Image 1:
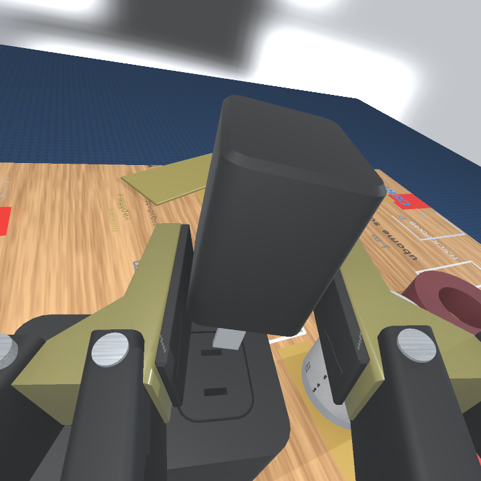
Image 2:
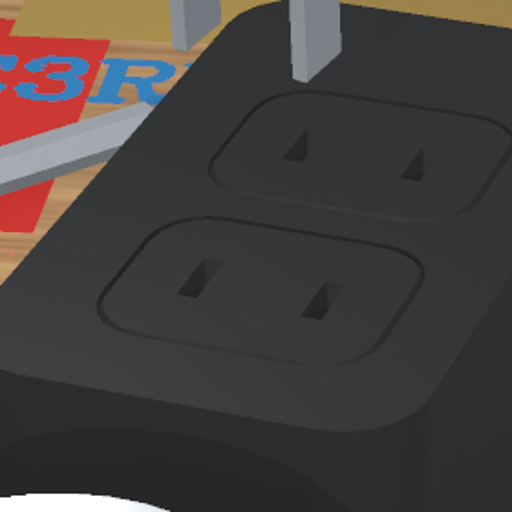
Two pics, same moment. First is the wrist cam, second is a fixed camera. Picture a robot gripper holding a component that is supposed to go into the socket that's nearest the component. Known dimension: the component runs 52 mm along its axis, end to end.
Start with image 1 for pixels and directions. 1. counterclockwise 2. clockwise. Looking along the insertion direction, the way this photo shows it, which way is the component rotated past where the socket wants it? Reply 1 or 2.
2
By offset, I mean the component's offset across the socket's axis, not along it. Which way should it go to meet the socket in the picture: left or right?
Right
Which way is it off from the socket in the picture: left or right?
Left
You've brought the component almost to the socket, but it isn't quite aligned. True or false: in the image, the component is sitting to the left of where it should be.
True
